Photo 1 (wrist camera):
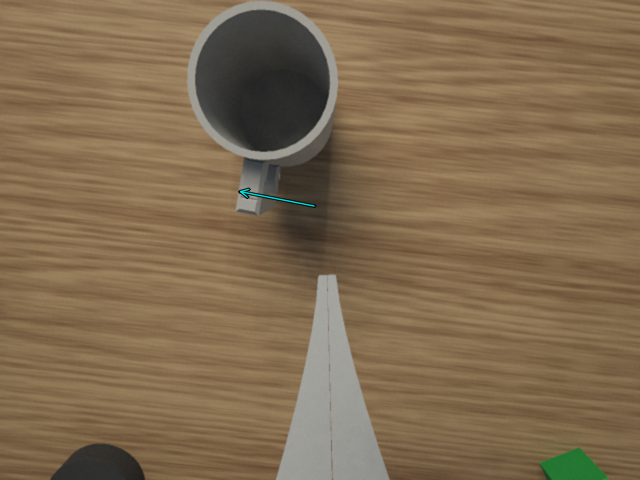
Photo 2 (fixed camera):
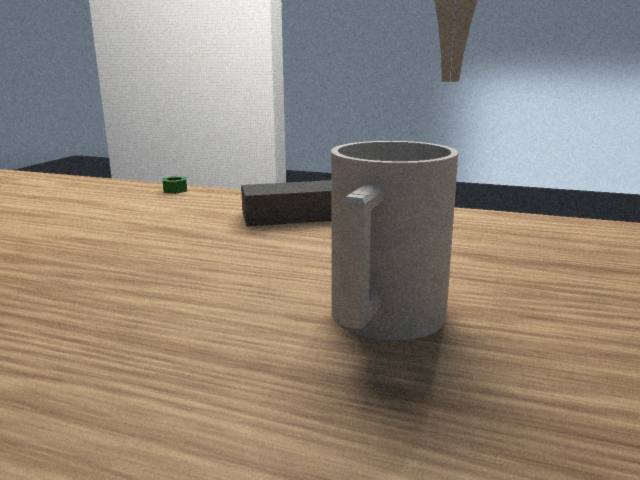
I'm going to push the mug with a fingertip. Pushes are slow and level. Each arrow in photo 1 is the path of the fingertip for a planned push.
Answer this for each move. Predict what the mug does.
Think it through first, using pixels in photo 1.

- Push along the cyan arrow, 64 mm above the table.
Center of mass: (275, 116)
Path: (314, 206) to (240, 191)
Looking along the push, its line passes 46 mm left of the center of mass.
Pushing on the left turns it clockwise.
Answer: It slides, and turns clockwise by about 20° (seen from above).
